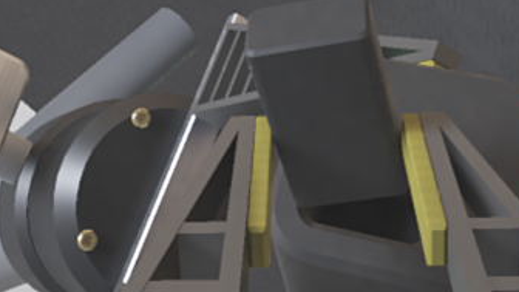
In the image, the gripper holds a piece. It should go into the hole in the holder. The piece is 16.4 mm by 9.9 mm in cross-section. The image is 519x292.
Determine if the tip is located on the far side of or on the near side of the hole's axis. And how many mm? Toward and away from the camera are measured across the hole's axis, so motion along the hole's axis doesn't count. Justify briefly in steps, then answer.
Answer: Tip at [351, 177], hole at [369, 193]
Gap along the axis ≈ 9.3 mm
Pushed straight in, it lands at [354, 204]
Its miss has a component of 9.8 px to the near side
Scale that way ≈ 6.4 px/mm
Offset = 9.8 / 6.4 = 1.5 mm
Answer: near side, 1.5 mm

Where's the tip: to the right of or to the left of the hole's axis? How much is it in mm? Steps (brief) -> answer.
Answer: Tip at [351, 177], hole at [369, 193]
Gap along the axis ≈ 9.3 mm
Pushed straight in, it lands at [354, 204]
Its miss has a component of 15.9 px left
Scale that way ≈ 6.68 px/mm
Offset = 15.9 / 6.68 = 2.4 mm
Answer: left, 2.4 mm

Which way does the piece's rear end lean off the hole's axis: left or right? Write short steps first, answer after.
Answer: Tip at [351, 177]
20 mm back along its center line: [320, 70]
If it were straight, that would be at [343, 109]
The difference has a component of 20.4 px left
At about 7.71 px/mm, that's 20.4 / 7.71 = 2.6 mm
Its rear end leans asin(2.6 / 20) = 7° that way, so its tip points right
Answer: left

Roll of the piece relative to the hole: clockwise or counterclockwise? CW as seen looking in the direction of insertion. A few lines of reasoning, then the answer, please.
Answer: Across its tip, its midline runs from [299, 184] to [404, 170]
Matched to the hole, that would run from [301, 173] to [403, 181]
So it's rolled about 16° counterclockwise
Answer: counterclockwise

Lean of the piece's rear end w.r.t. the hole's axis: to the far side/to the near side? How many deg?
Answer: far side, 20°

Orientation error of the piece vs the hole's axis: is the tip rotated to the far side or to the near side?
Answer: near side

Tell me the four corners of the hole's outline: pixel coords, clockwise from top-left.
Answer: [319, 147], [434, 170], [422, 243], [302, 216]

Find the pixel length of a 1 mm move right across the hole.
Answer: 6.7

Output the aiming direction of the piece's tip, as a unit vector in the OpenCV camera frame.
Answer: [0.26, 0.84, 0.47]
